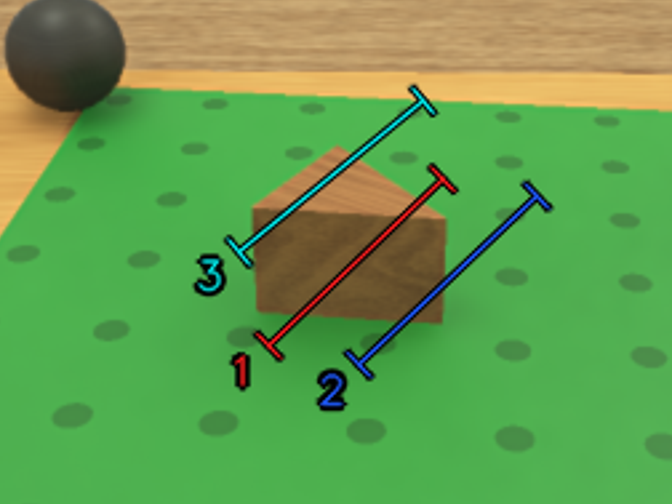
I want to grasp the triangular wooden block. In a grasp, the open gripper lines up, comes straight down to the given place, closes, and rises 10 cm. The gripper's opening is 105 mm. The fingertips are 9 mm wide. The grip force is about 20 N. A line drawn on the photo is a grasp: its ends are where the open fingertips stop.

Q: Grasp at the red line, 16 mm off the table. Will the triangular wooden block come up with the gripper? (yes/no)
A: yes
